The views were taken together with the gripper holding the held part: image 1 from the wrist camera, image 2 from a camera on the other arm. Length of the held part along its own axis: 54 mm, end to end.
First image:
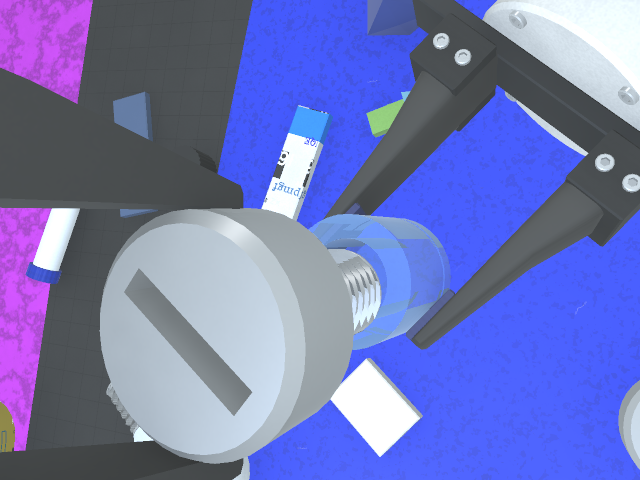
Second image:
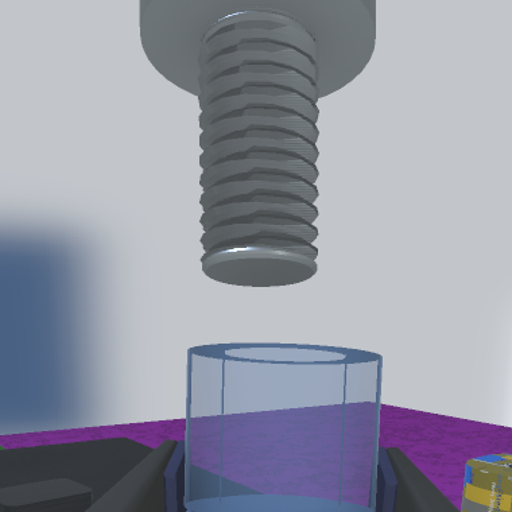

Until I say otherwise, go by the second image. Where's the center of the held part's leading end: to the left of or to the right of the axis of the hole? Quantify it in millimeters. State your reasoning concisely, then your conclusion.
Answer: Tip at x=259, y=273, hole at x=285, y=355
Gap along the axis ≈ 13.0 mm
Pushed straight in, it lands at x=257, y=352
Its miss has a component of 27.7 px left
Scale that way ≈ 5.86 px/mm
Offset = 27.7 / 5.86 = 4.7 mm
Answer: 4.7 mm left

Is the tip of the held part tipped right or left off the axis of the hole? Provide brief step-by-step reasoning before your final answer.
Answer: Tip at x=259, y=273
30 mm back along its center line: x=258, y=87
If it were straight, that would be at x=265, y=84
The difference has a component of 6.8 px left
At about 6.13 px/mm, that's 6.8 / 6.13 = 1.1 mm
Its rear end leans asin(1.1 / 30) = 2° that way, so its tip points right
Answer: Right

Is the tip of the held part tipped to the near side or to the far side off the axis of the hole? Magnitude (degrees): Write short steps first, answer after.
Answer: Tip at x=259, y=273
30 mm back along its center line: x=258, y=87
If it were straight, that would be at x=265, y=84
The difference has a component of 3.4 px to the far side
At about 3.16 px/mm, that's 3.4 / 3.16 = 1.1 mm
Its rear end leans asin(1.1 / 30) = 2° that way, so its tip points to the near side
Answer: 2 degrees to the near side

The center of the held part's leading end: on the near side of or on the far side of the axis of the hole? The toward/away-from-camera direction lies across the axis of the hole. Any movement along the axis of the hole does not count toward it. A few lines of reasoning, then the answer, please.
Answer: The second image: tip at x=259, y=273, hole at x=285, y=355
The first image: tip at x=342, y=291, hole at x=346, y=281
Let g be the gap along the axis, d the offset away from the second image's camera, and s the offset to the right in the second image
s ≈ -4.7 mm
In the second image it looks 13.2 mm out along the axis: 0.99 g - 0.1 d = 13.2
In the first image it looks 1.2 mm out along the axis: 0.43 g + 0.69 d + 0.59 s = 1.2
Solving: g = 13.1 mm, d = -2.4 mm
Answer: Near side
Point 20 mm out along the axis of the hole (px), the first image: x=307, y=287
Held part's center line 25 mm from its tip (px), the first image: x=285, y=308
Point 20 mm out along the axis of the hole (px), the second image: x=289, y=235
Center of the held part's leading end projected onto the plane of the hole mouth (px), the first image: x=365, y=287
